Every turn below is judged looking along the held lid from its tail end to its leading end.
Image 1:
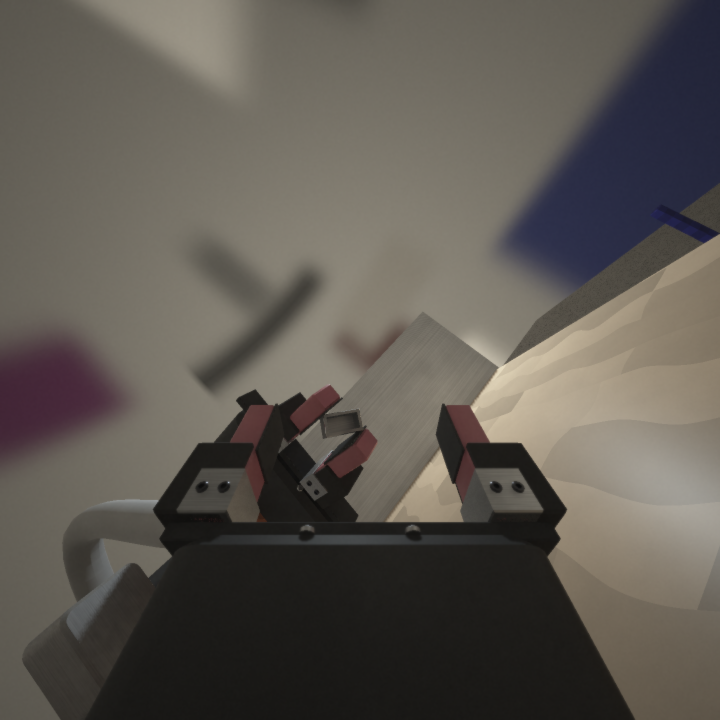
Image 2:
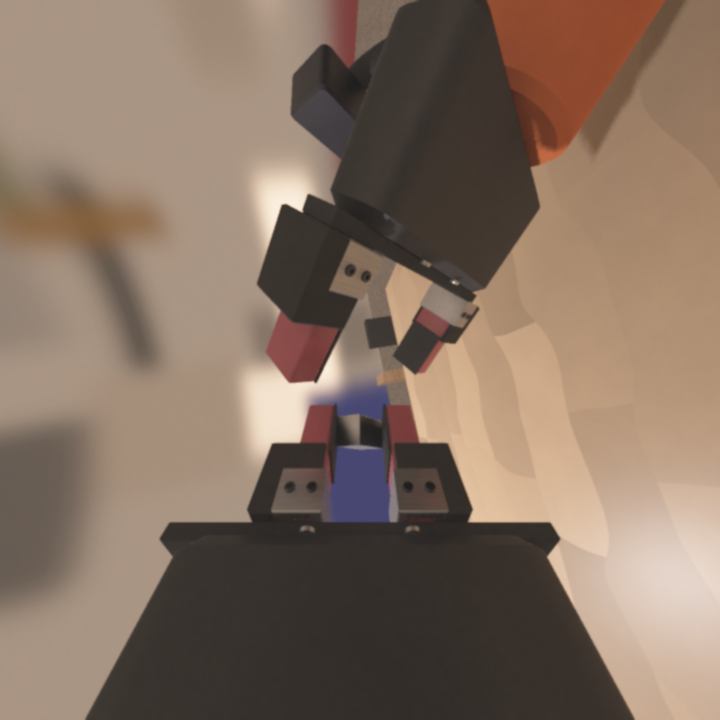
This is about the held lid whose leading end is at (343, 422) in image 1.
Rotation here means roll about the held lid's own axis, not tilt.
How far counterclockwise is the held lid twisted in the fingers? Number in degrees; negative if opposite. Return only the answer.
30.7
